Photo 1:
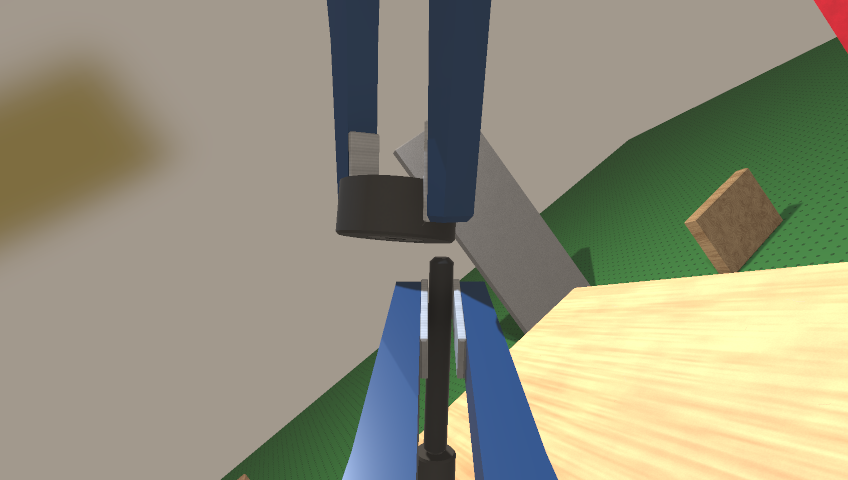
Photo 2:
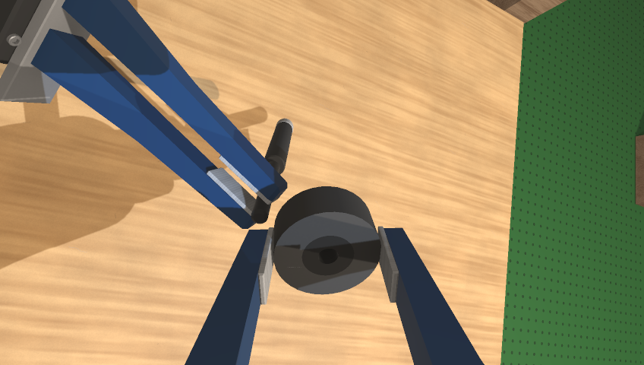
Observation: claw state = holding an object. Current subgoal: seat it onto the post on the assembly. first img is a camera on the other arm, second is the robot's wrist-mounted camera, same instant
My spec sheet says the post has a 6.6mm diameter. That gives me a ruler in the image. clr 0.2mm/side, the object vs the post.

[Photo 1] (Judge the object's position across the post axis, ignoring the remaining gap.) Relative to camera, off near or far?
Far
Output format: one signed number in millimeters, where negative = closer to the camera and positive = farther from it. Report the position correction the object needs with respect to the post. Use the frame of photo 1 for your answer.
-20.6
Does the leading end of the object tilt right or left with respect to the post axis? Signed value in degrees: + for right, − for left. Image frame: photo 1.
-2
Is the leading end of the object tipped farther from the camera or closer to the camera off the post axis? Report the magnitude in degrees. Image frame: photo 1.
Closer, 8 degrees
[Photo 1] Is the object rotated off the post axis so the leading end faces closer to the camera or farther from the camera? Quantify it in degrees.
Closer, 8 degrees
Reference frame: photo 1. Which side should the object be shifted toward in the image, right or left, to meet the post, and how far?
Right, 13.7 mm
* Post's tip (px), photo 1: [441, 257]
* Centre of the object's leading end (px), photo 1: [395, 238]
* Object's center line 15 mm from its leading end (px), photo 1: [399, 191]
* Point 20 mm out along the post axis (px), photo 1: [444, 183]
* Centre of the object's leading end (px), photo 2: [323, 226]
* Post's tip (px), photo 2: [259, 218]
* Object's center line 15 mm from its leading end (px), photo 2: [327, 253]
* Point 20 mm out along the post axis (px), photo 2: [250, 247]
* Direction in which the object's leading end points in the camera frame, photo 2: [-0.11, -0.51, 0.85]
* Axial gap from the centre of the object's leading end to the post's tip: 2.8 mm
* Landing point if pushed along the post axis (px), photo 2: [323, 223]
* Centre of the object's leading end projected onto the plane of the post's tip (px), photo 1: [395, 247]
